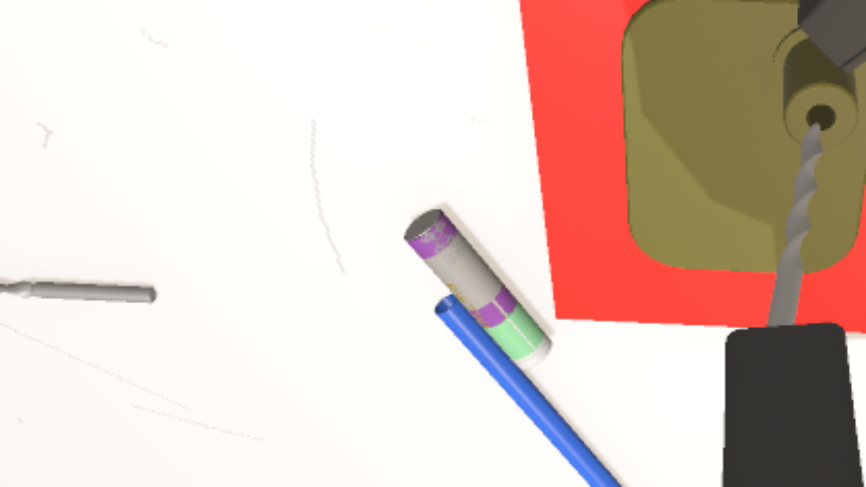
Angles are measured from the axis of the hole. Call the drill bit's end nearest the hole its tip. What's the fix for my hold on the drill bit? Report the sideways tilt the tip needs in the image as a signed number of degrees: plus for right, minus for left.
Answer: -7.6°
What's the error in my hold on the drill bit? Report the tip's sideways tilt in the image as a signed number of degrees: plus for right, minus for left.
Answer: 7.6°
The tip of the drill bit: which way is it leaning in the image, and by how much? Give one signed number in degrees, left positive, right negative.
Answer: -7.6°
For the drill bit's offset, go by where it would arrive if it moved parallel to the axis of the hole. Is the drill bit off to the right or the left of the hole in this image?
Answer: The left
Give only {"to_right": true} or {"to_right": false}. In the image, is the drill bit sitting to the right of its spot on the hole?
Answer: {"to_right": false}
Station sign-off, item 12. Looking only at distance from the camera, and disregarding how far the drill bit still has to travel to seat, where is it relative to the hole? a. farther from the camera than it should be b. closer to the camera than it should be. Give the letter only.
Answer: a
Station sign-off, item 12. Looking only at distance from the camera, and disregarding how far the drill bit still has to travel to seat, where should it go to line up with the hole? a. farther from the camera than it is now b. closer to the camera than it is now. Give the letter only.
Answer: b
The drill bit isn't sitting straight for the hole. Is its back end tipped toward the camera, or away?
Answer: Away
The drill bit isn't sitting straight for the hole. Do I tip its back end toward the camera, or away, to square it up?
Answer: Toward
